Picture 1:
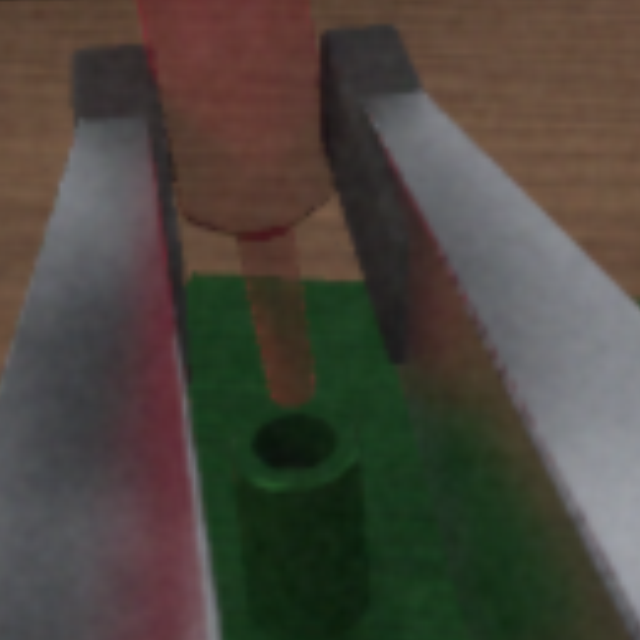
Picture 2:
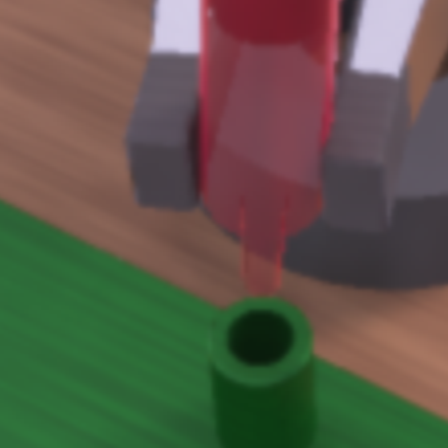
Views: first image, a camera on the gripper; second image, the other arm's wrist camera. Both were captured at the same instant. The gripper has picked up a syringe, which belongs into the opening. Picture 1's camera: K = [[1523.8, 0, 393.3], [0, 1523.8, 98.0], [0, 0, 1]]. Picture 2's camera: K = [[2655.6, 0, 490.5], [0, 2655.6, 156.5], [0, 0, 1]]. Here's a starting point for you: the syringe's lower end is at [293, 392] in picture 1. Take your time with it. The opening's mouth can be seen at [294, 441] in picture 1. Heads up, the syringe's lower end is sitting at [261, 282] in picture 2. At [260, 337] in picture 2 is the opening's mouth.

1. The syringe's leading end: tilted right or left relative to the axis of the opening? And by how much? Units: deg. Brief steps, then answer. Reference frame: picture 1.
Leading end at [293, 392]
30 mm back along its center line: [231, 48]
If it were straight, that would be at [263, 54]
The difference has a component of 30.9 px left
At about 14.12 px/mm, that's 30.9 / 14.12 = 2.2 mm
Its back end leans asin(2.2 / 30) = 4° that way, so its leading end points right
Answer: Right, 4°
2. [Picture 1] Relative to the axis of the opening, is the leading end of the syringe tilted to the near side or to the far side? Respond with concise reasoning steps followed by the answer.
Leading end at [293, 392]
30 mm back along its center line: [231, 48]
If it were straight, that would be at [263, 54]
The difference has a component of 10.5 px to the far side
At about 6.03 px/mm, that's 10.5 / 6.03 = 1.7 mm
Its back end leans asin(1.7 / 30) = 3° that way, so its leading end points to the near side
Answer: Near side
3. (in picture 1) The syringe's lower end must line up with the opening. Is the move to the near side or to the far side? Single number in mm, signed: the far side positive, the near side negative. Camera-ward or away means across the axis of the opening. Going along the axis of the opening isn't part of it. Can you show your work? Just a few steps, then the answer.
Picture 1: leading end at [293, 392], opening at [294, 441]
Picture 2: leading end at [261, 282], opening at [260, 337]
Let g be the gap along the axis, d the offset away from picture 1's camera, and s the offset to the right in picture 1
s ≈ 0.3 mm
In picture 1 it looks 3.8 mm out along the axis: 0.77 g + 0.64 d = 3.8
In picture 2 it looks 5.6 mm out along the axis: 0.55 g - 0.79 d + 0.28 s = 5.6
Solving: g = 6.8 mm, d = -2.2 mm
Answer: 2.2
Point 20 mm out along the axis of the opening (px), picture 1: [276, 238]
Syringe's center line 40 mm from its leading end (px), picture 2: [267, 56]
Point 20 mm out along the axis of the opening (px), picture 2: [251, 224]
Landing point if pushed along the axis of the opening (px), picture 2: [263, 319]
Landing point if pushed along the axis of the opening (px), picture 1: [299, 459]
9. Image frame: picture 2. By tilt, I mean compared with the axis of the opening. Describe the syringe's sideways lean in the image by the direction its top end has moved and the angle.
Right, 3°
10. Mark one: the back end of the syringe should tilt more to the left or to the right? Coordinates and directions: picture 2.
left
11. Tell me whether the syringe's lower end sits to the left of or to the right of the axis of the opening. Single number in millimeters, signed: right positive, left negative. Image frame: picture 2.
0.5
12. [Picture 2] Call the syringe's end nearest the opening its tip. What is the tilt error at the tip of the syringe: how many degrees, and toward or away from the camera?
5° away from the camera
